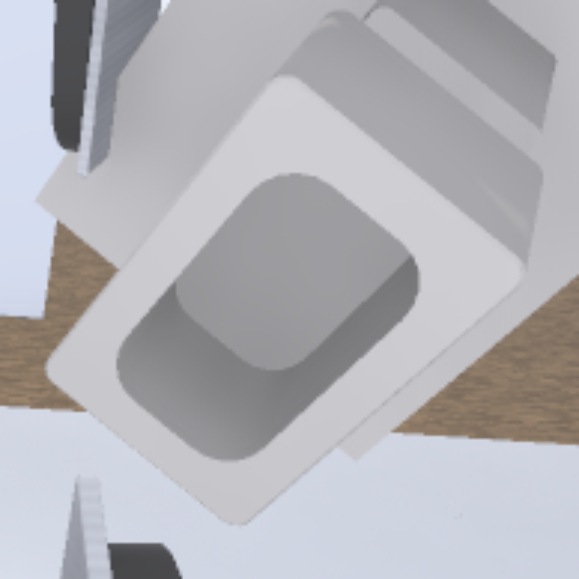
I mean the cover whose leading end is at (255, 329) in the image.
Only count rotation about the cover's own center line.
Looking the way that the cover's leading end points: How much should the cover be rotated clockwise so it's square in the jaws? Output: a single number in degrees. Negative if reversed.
28.7

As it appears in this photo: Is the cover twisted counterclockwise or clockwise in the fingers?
clockwise

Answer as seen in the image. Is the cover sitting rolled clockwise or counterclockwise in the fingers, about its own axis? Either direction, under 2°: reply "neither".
clockwise

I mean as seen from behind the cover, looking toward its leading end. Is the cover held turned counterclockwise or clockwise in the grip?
counterclockwise

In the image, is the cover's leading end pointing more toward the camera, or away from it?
toward
